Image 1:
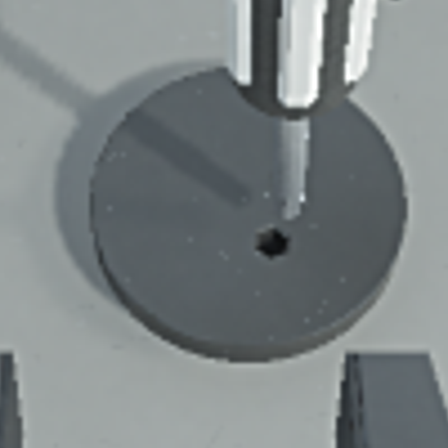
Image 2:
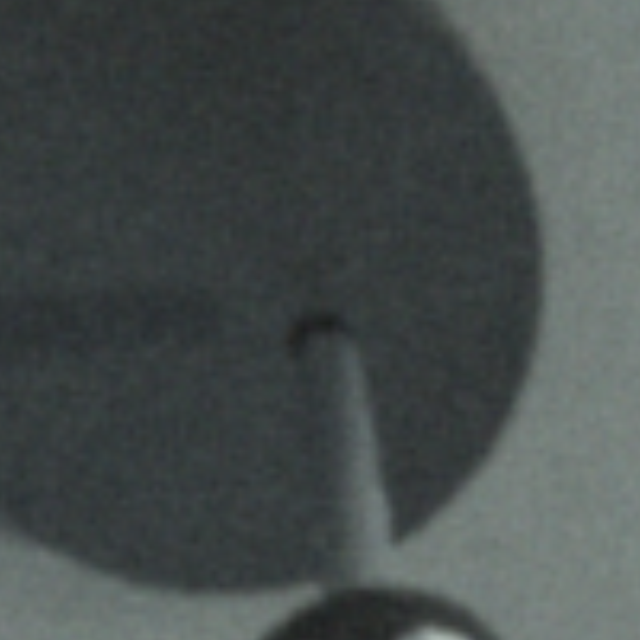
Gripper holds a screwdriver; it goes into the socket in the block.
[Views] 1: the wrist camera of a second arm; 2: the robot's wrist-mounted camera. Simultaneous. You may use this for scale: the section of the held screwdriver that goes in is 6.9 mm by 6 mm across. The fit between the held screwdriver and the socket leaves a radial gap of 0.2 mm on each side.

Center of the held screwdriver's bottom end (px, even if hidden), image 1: [286, 207]
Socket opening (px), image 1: [271, 241]
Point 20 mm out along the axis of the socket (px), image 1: [277, 198]
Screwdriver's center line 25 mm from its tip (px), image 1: [290, 150]
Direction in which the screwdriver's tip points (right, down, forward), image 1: [0.04, 0.34, 0.94]
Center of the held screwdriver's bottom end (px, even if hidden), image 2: [326, 357]
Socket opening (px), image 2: [318, 350]
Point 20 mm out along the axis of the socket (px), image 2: [335, 443]
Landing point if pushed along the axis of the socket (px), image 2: [317, 312]
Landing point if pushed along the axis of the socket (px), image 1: [283, 228]
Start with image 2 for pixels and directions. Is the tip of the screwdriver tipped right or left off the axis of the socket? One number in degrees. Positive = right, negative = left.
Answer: 1
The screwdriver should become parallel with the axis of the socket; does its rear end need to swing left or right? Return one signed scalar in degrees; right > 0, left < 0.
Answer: 1
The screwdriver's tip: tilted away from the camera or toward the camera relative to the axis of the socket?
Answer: Toward
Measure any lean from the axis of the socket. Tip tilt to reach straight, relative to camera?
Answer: 2° away from the camera.
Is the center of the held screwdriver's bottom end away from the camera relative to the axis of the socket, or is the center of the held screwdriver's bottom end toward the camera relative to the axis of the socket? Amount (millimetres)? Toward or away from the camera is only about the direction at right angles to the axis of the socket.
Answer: Toward, 4.1 mm
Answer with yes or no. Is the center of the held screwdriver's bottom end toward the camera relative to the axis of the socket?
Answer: Yes
